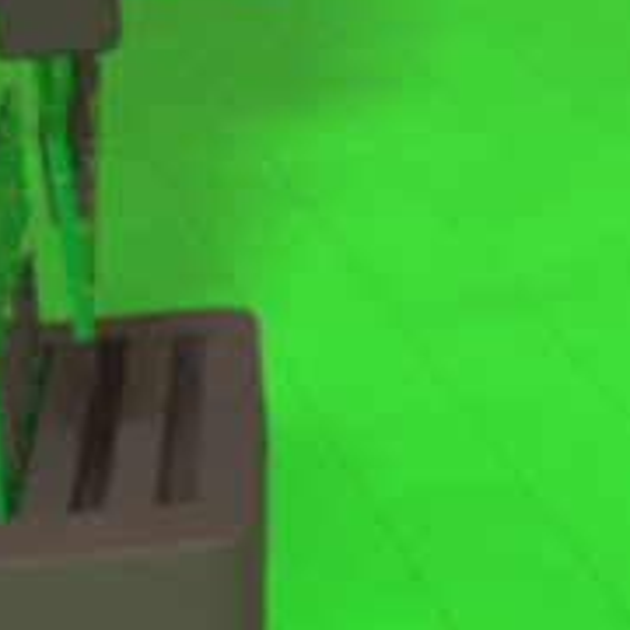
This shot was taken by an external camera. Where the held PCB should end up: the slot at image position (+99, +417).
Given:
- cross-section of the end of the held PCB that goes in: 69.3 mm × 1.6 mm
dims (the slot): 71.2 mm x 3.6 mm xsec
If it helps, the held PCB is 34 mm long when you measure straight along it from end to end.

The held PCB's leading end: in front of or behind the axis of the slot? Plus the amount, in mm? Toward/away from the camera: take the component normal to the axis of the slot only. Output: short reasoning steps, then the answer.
Bottom at (90, 181), slot at (99, 417)
Gap along the axis ≈ 26.0 mm
Pushed straight in, it lands at (114, 439)
Its miss has a component of 23.4 px toward the viewer
Scale that way ≈ 2.46 px/mm
Offset = 23.4 / 2.46 = 9.5 mm
So: In front, 9.5 mm

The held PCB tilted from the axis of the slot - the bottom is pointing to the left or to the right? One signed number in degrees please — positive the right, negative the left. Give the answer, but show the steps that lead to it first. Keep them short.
Bottom at (90, 181)
10 mm back along its center line: (76, 85)
If it were straight, that would be at (80, 78)
The difference has a component of 4.5 px to the left
At about 10.31 px/mm, that's 4.5 / 10.31 = 0.4 mm
Its back end leans asin(0.4 / 10) = 2° that way, so its bottom points to the right
So: 2

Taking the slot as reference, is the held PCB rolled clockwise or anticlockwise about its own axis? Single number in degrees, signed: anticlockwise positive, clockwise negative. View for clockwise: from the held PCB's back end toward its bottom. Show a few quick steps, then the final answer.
Across its bottom, its midline runs from (82, 182) to (98, 180)
Matched to the slot, that would run from (82, 182) to (98, 180)
So it's rolled about 0°
So: 0

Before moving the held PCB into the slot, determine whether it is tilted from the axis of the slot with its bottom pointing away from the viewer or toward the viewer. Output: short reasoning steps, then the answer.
If it were straight, the held PCB would be seen about 79° from end-on
It's seen about 66° from end-on
Its back end leans 79 - 66 = 13° toward the viewer, so its bottom points away from the viewer
So: Away

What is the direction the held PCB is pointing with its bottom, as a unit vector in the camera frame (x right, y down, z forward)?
[0.15, 0.79, 0.60]

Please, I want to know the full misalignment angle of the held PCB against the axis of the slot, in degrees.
13°
